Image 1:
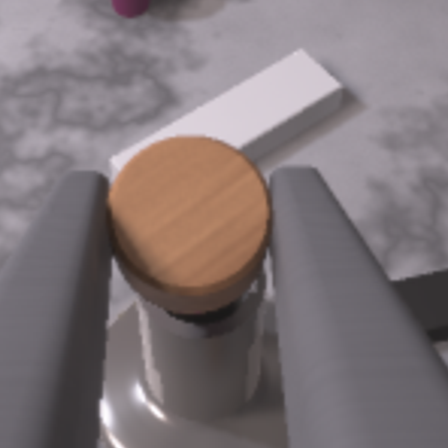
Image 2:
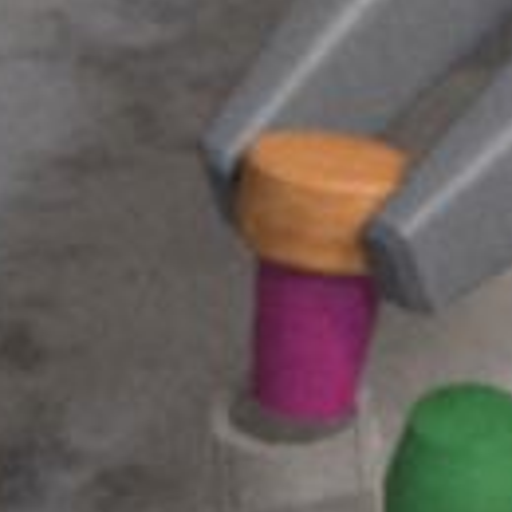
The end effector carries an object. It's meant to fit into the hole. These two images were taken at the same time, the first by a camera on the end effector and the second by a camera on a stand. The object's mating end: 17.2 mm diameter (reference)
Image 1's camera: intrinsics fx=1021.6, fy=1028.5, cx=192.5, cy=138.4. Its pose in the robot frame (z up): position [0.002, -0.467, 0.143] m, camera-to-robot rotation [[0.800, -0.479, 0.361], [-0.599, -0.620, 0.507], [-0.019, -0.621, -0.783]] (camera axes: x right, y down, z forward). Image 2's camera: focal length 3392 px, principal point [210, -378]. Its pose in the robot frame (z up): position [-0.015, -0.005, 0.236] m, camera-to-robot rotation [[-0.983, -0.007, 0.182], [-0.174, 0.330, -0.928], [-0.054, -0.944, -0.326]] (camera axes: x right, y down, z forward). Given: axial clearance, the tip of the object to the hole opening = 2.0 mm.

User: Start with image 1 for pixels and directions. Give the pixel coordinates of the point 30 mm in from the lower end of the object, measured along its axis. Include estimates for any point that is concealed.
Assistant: [190, 218]
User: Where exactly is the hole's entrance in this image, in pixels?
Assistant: [200, 279]
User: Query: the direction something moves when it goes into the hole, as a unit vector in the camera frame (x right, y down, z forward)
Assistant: [0.02, 0.62, 0.78]
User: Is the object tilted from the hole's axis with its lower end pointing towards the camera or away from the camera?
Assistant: Away
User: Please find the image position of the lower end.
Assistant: [190, 274]
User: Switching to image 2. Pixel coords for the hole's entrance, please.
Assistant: [292, 409]
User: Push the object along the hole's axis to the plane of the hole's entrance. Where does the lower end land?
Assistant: [302, 413]
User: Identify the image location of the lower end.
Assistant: [302, 400]
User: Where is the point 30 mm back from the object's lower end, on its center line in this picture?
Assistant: [332, 184]
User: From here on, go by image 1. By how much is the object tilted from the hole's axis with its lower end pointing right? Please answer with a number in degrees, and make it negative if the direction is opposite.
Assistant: -1
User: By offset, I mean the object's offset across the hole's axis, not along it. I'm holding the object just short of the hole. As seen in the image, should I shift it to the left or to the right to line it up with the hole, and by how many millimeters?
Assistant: To the right, 1.7 mm
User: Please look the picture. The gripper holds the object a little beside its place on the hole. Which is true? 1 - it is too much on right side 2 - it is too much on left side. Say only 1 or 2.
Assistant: 2
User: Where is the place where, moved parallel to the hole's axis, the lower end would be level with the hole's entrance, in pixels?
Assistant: [190, 280]
